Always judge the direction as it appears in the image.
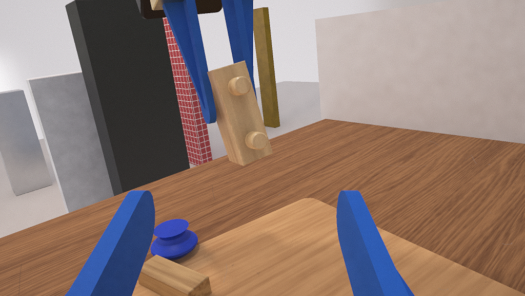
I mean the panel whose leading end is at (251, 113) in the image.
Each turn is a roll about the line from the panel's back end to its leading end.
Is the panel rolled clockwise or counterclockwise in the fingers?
Counterclockwise

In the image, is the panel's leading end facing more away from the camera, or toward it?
Toward

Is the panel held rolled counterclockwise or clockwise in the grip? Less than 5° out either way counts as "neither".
Counterclockwise
